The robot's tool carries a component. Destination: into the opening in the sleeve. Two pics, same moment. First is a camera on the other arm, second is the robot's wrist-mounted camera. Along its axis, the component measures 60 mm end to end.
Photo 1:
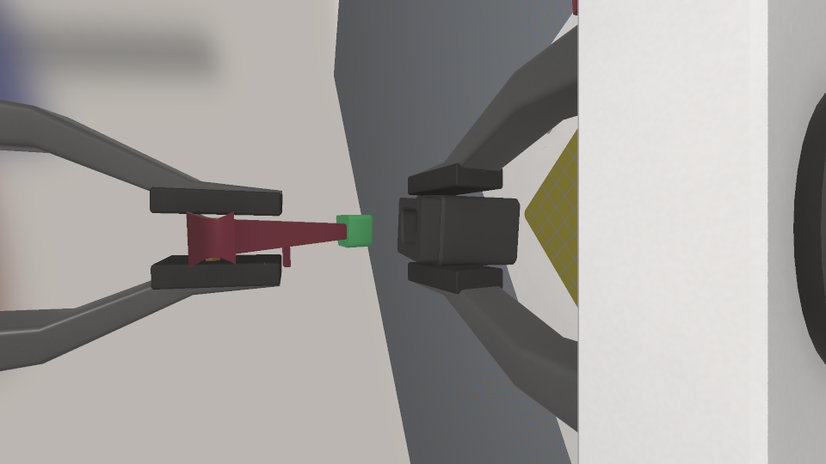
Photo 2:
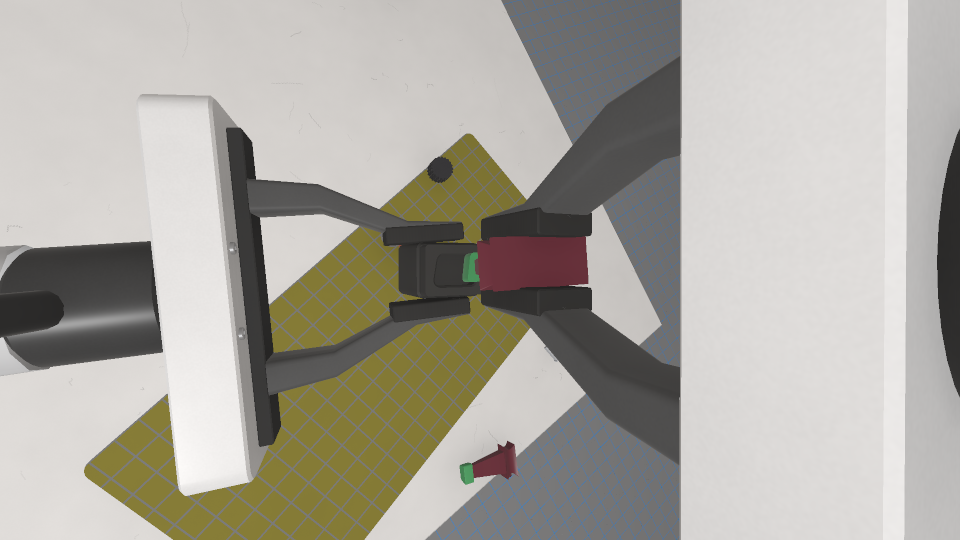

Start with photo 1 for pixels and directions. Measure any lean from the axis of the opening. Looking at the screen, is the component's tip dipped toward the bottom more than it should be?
No
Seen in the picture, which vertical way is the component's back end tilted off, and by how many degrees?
Down, 3°
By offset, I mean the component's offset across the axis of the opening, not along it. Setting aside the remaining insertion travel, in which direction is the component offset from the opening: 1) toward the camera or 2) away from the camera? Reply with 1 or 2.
2
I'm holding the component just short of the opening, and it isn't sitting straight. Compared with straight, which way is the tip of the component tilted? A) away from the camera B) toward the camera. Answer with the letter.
A
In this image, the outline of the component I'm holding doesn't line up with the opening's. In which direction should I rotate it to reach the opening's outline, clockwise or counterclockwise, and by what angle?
Clockwise, 3°.
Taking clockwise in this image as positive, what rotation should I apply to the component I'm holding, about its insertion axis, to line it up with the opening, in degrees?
+3°
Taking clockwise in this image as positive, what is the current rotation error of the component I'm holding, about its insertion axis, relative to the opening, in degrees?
-3°
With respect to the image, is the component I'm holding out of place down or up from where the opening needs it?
down
